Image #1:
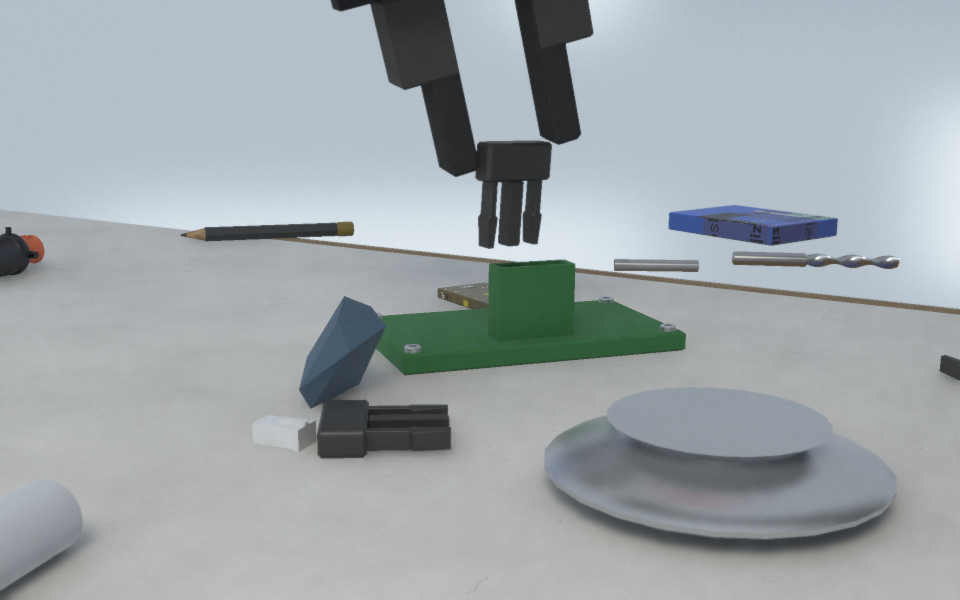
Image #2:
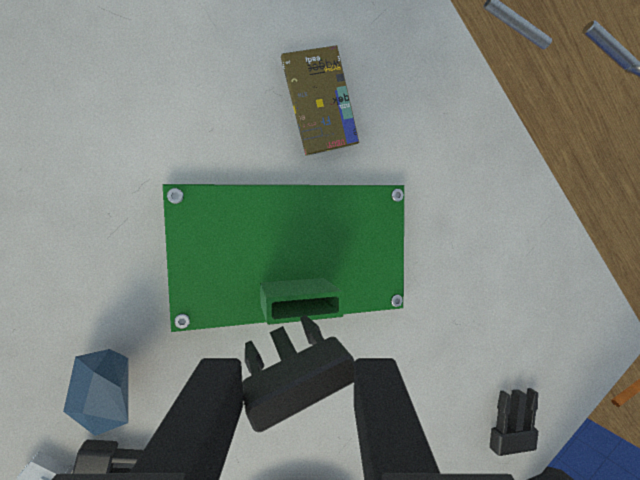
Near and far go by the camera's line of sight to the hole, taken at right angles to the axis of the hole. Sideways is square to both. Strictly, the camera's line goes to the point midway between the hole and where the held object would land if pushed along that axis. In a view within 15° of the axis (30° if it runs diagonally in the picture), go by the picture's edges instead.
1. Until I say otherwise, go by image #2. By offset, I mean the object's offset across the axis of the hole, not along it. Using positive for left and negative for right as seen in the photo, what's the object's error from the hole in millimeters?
+15.0 mm
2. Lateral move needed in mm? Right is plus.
15.0 mm
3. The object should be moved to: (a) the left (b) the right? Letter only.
b
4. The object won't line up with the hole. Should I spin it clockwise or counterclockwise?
Spin it 19° clockwise.
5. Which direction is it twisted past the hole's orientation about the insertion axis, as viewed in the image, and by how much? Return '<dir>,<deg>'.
counterclockwise,19
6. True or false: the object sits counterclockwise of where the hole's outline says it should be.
True.
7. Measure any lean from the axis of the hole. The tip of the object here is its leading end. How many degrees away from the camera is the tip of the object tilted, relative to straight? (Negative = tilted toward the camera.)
-3°
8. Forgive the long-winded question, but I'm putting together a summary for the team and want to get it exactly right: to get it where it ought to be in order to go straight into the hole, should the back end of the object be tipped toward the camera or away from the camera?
Toward
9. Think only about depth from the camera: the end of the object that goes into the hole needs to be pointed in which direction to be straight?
Away from the camera
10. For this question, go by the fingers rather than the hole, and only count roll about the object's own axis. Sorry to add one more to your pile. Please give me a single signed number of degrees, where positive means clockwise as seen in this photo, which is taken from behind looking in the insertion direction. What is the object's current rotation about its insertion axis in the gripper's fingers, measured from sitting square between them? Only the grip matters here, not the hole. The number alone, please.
-20
